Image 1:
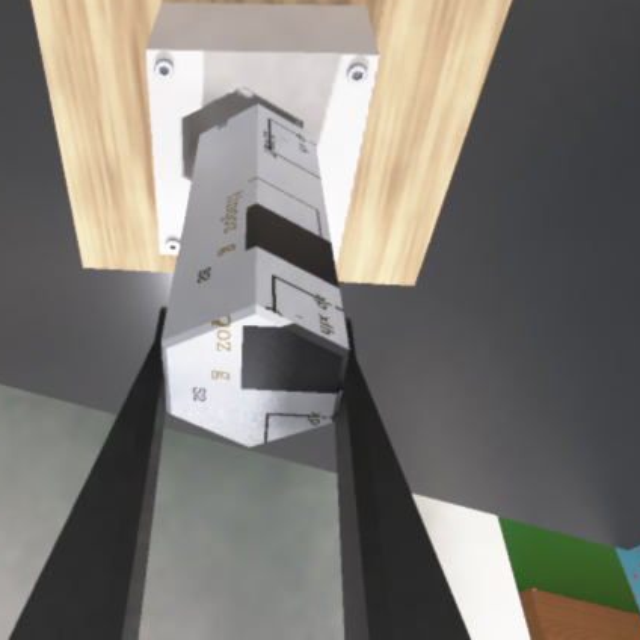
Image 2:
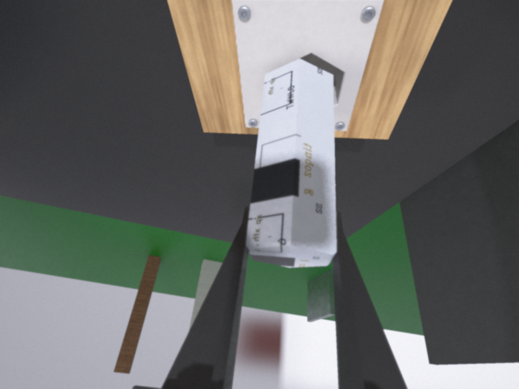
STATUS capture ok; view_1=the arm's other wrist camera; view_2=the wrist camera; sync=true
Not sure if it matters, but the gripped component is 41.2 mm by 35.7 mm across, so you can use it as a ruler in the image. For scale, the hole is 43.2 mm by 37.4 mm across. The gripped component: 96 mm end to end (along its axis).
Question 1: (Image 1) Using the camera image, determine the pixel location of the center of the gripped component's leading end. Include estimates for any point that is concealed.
(255,163)
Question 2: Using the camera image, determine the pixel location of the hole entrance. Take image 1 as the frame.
(239,150)
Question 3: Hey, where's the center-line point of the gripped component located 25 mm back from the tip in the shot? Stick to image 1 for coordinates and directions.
(254,203)
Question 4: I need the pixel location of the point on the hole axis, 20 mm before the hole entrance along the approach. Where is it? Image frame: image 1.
(236,186)
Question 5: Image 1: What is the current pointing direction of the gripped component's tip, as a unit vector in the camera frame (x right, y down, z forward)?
[0.10, -0.61, 0.79]
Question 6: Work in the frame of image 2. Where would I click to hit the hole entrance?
(307,88)
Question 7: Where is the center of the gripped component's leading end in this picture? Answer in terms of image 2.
(298,87)
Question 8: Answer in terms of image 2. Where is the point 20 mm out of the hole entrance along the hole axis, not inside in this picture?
(307,113)
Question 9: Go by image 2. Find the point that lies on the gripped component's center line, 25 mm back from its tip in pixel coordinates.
(296,123)
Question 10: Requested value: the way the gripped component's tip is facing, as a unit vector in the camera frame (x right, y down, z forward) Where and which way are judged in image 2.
[0.09, -0.90, 0.43]
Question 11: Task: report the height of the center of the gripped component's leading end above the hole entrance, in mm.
2.8
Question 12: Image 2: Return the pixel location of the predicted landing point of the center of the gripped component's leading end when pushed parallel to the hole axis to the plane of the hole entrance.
(298,84)
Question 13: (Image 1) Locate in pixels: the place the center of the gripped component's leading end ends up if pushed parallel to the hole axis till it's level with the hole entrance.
(255,158)
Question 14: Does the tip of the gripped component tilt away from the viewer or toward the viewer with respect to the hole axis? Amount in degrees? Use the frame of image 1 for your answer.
7 deg away
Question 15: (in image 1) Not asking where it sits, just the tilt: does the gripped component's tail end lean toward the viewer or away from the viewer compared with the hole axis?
Toward
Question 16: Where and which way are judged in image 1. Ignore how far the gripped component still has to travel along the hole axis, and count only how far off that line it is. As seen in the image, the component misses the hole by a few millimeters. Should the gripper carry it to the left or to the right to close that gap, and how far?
To the left, 5.4 mm
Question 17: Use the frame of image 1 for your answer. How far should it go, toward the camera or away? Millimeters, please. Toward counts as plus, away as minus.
+3.0 mm
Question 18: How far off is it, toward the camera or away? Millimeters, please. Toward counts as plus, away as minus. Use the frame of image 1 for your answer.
-3.0 mm
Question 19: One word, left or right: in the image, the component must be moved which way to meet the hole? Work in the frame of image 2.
right
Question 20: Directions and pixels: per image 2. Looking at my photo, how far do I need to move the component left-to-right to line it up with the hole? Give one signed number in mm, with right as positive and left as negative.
+5.2 mm
